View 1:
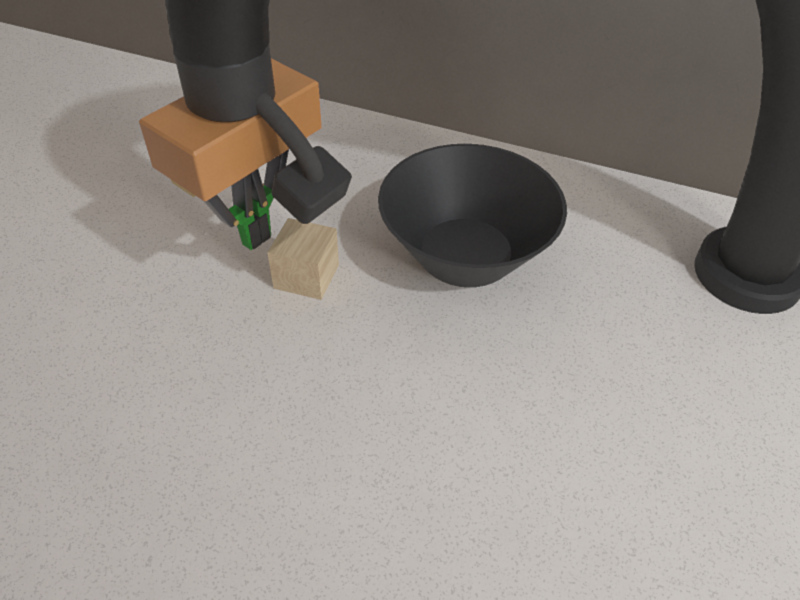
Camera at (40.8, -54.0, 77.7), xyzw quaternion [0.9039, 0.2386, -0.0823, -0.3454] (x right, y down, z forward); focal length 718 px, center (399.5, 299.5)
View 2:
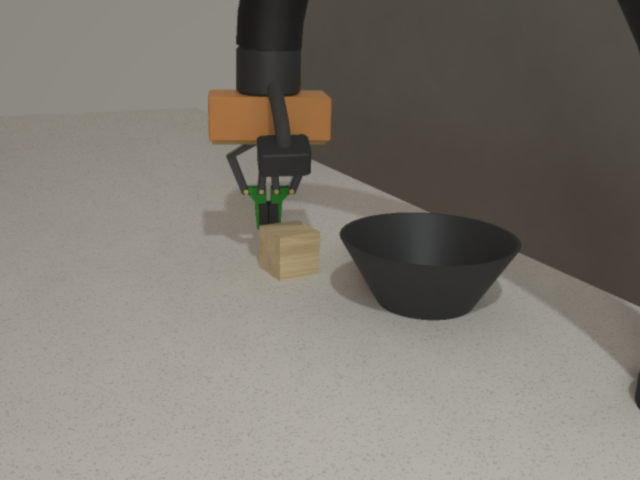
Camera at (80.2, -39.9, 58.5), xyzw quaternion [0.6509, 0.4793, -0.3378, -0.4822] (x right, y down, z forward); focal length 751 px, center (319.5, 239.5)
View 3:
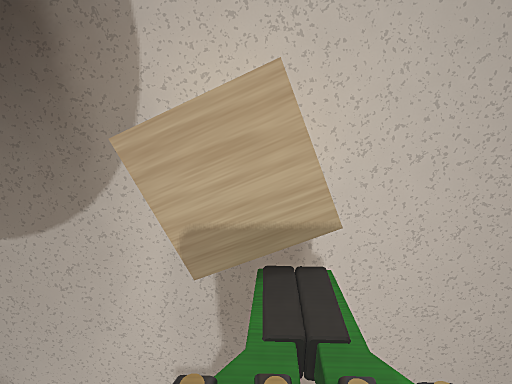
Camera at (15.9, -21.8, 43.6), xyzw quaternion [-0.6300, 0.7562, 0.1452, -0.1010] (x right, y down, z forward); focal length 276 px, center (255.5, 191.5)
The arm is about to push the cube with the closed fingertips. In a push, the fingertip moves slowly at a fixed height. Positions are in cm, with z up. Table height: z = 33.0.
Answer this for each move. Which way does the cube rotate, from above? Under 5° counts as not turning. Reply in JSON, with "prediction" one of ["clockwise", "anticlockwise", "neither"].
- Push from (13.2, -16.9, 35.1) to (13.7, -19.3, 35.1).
{"prediction": "neither"}
